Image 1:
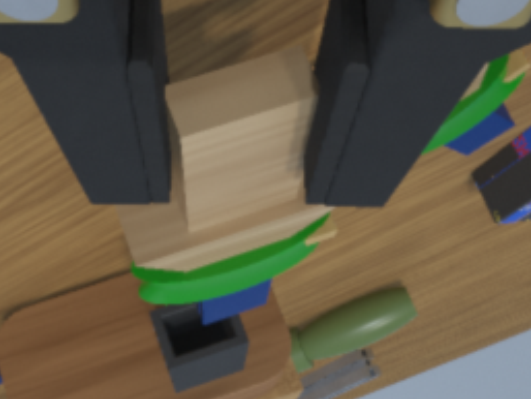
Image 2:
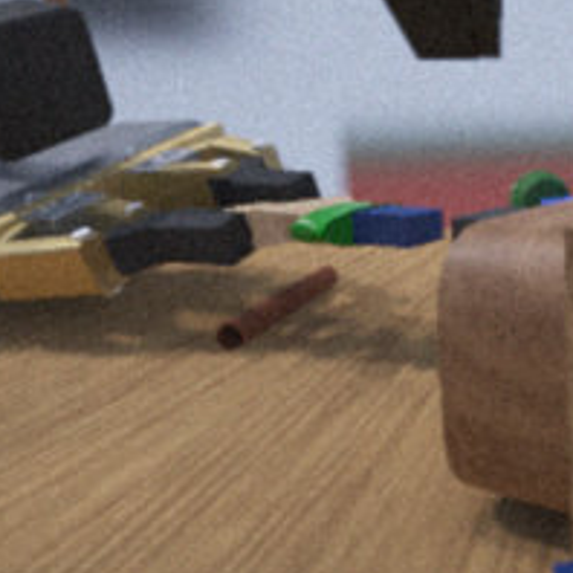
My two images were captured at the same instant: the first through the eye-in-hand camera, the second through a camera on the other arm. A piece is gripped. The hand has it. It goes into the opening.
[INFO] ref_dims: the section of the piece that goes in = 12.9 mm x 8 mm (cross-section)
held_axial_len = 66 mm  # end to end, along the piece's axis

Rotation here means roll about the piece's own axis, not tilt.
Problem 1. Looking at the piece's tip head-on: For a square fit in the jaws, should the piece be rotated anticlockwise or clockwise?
anticlockwise
